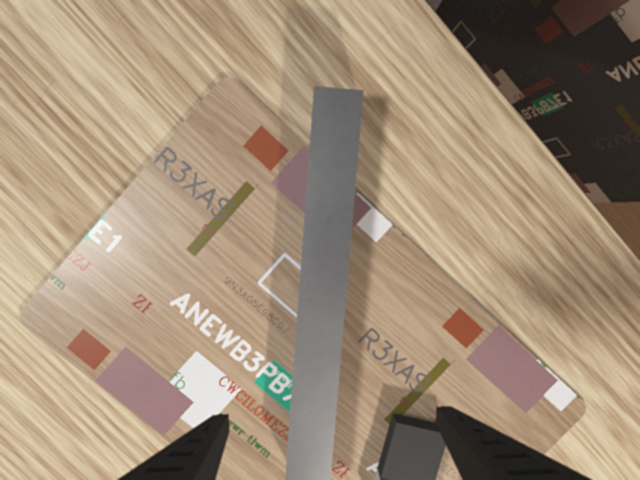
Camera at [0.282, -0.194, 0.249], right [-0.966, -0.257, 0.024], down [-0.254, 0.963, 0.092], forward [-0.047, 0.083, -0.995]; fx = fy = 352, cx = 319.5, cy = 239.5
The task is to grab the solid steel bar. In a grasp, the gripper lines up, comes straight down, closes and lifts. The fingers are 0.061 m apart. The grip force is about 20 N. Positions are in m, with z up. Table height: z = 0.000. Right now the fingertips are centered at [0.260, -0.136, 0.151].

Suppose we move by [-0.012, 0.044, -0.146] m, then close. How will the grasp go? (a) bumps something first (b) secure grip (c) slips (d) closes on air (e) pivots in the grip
e

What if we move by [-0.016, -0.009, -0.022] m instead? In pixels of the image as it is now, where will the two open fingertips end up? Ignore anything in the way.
[293, 373] and [464, 367]

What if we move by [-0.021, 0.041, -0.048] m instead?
[280, 453] and [417, 447]

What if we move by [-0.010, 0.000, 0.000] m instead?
[262, 430] and [467, 422]
